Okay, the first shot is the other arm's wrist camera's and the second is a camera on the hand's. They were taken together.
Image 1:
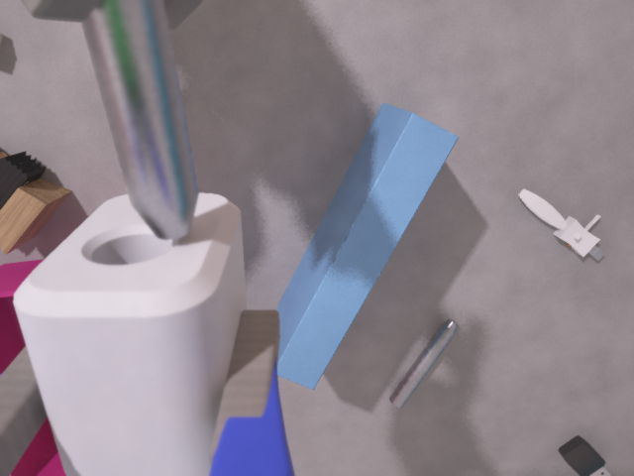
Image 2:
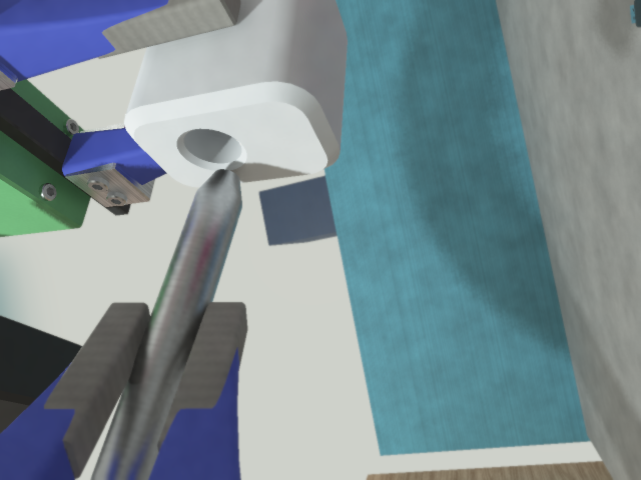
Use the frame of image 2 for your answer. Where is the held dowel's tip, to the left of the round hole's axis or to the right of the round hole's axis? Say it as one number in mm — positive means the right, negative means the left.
4.0
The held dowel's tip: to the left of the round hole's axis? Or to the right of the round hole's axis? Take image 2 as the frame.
right
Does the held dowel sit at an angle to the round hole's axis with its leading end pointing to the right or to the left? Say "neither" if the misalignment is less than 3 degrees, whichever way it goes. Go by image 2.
right
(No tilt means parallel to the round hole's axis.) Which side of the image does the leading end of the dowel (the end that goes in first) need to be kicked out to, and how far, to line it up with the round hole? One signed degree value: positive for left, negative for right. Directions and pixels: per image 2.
7°
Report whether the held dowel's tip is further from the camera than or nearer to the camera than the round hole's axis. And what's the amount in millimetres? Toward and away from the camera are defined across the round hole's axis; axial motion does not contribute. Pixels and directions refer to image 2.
5.1 mm further
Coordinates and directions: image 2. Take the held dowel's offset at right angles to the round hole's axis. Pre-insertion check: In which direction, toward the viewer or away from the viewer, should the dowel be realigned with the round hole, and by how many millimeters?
Toward the viewer, 5.1 mm
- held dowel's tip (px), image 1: (173, 230)
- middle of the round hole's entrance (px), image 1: (131, 243)
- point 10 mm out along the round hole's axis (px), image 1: (120, 180)
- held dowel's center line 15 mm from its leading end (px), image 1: (151, 134)
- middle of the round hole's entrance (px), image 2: (212, 151)
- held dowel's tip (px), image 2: (227, 176)
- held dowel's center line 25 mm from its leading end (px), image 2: (190, 285)
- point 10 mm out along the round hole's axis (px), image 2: (203, 193)
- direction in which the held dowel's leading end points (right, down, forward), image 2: [0.20, -0.87, 0.44]
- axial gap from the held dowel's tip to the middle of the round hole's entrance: 2.0 mm
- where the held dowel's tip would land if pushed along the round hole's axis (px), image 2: (228, 169)
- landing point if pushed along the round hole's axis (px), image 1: (174, 242)
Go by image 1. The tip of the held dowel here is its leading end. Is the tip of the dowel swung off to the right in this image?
Yes.
